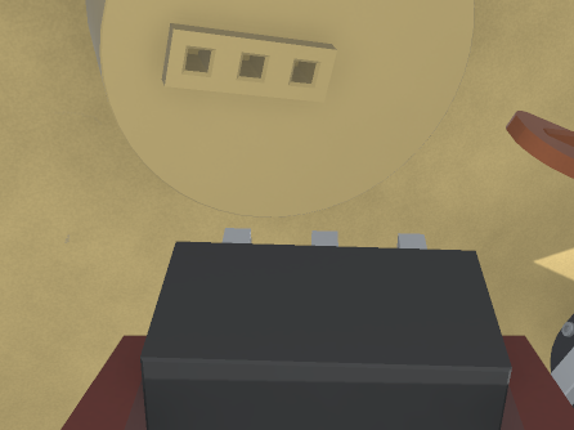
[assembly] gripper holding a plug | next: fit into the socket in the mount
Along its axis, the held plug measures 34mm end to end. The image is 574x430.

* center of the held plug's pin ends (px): (324, 242)
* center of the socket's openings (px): (253, 67)
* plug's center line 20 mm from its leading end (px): (324, 329)
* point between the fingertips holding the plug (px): (324, 354)
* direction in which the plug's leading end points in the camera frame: [0.00, -0.48, 0.88]
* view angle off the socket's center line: 26°
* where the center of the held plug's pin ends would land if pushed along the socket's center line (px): (214, 54)
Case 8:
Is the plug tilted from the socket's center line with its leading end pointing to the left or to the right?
right
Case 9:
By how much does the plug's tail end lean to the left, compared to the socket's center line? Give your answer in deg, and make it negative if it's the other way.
18
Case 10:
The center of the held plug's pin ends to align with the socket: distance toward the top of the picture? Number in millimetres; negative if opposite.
-4.0
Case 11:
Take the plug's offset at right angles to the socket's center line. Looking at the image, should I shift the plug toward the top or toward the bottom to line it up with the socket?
Shift it toward the bottom of the image.
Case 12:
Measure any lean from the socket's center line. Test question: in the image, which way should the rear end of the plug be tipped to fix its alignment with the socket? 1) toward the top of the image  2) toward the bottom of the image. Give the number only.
2
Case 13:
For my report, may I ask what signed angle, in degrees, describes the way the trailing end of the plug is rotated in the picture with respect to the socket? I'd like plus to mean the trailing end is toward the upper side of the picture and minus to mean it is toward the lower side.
+4°
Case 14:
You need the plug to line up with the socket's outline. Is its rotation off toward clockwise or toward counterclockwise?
It's off toward counterclockwise.
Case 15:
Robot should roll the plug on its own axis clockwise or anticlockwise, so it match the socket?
clockwise
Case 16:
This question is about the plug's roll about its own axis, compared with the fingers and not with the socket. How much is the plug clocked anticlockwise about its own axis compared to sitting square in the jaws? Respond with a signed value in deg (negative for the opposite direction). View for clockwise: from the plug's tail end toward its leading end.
-2
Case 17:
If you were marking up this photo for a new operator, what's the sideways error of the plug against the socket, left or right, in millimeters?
Left, 8.1 mm
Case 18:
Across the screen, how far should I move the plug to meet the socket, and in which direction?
8.1 mm to the right
